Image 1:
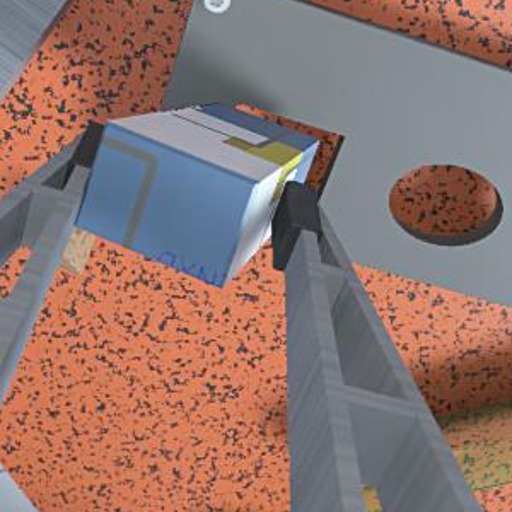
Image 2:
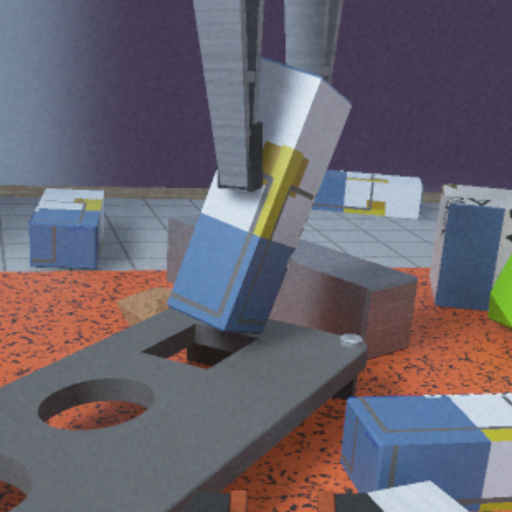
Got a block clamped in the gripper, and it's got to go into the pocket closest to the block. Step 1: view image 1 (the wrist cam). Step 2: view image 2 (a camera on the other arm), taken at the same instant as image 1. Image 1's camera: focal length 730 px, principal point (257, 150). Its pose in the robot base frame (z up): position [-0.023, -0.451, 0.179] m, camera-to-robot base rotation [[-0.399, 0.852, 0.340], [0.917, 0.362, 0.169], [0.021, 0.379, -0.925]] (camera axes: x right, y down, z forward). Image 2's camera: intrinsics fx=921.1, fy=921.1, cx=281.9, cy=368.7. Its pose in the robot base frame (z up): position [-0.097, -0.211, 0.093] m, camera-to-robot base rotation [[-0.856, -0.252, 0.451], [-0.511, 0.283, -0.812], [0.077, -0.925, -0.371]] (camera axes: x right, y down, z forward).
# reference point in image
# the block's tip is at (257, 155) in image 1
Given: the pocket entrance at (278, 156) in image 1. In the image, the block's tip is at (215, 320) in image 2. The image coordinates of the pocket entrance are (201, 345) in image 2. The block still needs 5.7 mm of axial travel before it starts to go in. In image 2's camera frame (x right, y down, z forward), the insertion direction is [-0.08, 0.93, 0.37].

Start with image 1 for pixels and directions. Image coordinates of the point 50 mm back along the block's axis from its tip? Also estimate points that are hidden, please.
(201, 185)
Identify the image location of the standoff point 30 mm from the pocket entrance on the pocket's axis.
(284, 207)
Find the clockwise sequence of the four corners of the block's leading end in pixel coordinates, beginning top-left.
(222, 105), (316, 141), (292, 205), (200, 168)
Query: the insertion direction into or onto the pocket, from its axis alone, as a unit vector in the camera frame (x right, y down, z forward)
[-0.02, -0.38, 0.93]
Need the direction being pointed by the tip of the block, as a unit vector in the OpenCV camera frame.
[0.21, -0.11, 0.97]
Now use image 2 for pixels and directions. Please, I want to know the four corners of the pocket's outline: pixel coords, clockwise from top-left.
(139, 352), (195, 323), (258, 338), (207, 369)
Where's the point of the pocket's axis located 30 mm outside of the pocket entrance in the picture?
(206, 241)
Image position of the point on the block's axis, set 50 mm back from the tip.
(279, 154)
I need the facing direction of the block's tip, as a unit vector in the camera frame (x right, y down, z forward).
[-0.37, 0.92, 0.15]
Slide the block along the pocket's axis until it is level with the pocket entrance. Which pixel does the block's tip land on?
(214, 339)
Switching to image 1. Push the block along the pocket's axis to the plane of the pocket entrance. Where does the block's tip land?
(257, 146)
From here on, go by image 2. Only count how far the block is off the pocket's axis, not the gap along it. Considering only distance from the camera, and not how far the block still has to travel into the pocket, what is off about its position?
It is too far from the camera
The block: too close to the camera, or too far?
Too far
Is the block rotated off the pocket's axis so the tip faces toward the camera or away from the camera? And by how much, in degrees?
toward, 10.9°
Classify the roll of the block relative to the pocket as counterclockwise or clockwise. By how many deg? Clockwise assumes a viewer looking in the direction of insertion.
counterclockwise, 0.1°
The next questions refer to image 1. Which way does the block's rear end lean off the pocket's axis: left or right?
left
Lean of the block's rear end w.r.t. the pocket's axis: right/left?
left
